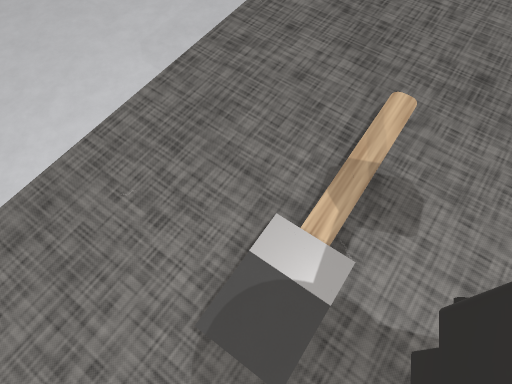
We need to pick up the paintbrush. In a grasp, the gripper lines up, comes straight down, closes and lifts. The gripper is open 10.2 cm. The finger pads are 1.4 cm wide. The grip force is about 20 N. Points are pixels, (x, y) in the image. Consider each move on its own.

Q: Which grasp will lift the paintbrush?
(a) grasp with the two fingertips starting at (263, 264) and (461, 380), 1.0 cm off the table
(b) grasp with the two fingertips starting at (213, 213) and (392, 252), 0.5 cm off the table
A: (b)
